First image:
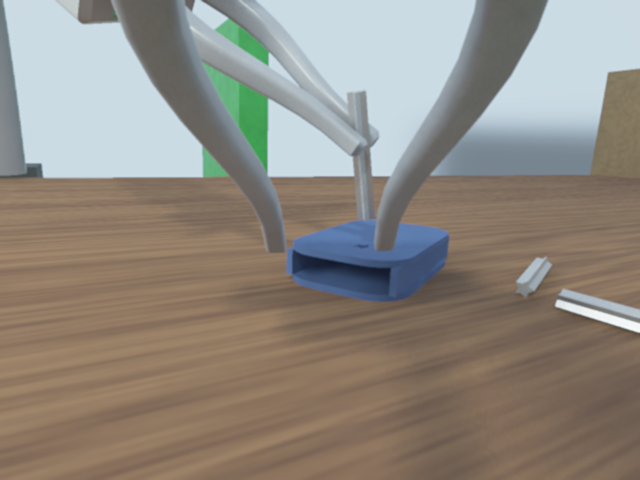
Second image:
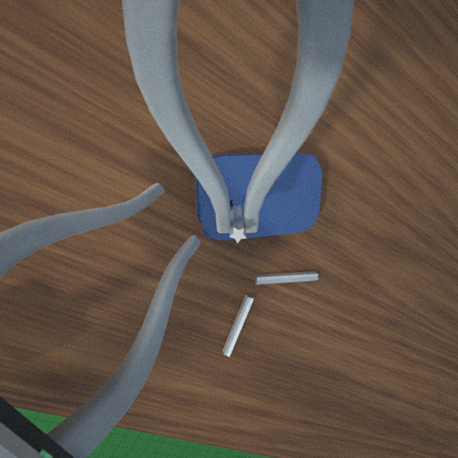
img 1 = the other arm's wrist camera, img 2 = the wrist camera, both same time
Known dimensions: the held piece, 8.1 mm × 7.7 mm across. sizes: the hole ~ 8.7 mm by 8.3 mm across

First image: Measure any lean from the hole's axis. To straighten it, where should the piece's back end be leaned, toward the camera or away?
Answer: It should be leaned away from the camera.
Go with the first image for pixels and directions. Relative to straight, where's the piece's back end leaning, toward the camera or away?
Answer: It's leaning toward the camera.
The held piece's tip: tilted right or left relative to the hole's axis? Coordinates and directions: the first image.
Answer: Right
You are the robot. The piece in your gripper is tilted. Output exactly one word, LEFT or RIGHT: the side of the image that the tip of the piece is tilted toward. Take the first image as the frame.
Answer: RIGHT
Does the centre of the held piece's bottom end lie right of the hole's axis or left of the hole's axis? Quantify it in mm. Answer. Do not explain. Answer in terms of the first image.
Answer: Right, 1.3 mm
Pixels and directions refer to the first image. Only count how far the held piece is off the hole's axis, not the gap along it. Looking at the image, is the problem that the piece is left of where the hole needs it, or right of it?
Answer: It's right of it.
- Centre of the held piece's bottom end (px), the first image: [367, 217]
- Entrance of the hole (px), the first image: [362, 246]
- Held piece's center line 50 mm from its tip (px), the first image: [358, 104]
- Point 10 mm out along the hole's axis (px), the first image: [363, 224]
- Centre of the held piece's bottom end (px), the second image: [236, 210]
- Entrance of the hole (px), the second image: [229, 204]
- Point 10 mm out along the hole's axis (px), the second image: [233, 207]
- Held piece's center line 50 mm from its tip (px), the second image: [238, 231]
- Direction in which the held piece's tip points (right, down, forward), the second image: [0.01, -0.26, 0.97]
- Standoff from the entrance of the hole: 13.2 mm
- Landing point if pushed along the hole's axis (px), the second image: [231, 205]
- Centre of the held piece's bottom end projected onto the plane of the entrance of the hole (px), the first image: [365, 245]
